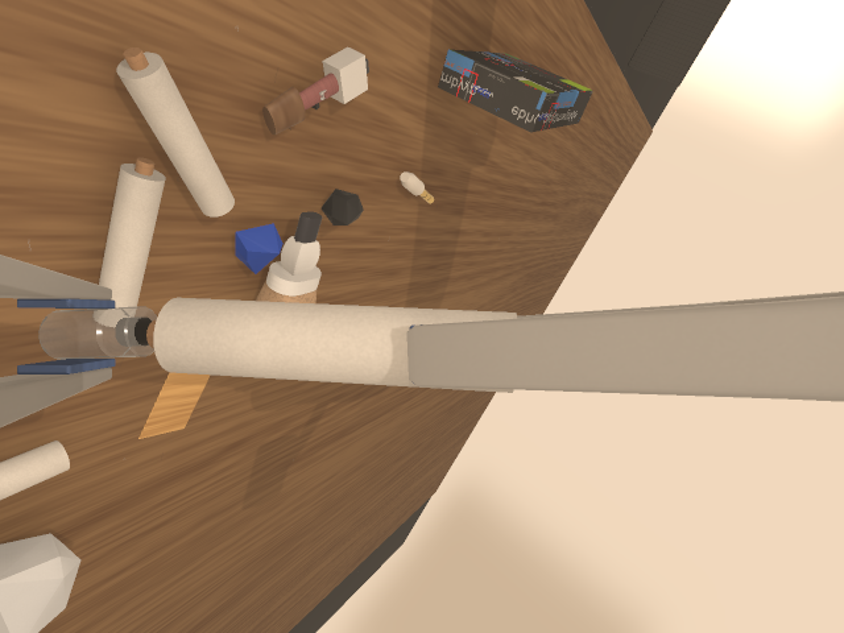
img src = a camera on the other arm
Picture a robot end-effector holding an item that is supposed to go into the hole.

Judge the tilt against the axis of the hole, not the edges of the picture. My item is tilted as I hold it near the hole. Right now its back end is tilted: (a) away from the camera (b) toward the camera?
a

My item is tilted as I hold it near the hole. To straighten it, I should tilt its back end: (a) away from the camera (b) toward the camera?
b

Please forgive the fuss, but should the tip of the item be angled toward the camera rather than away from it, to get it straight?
No

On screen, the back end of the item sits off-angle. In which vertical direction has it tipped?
Down

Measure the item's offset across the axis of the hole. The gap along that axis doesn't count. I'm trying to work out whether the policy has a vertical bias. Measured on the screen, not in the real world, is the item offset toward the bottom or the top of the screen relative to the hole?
Bottom

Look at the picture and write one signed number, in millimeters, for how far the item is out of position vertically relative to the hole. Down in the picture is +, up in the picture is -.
+0.6 mm

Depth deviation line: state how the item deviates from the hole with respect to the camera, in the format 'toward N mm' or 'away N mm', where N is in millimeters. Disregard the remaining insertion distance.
toward 8.2 mm

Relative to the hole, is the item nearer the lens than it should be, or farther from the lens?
Nearer

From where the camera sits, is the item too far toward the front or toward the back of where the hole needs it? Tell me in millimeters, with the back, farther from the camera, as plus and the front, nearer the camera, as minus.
-8.2 mm
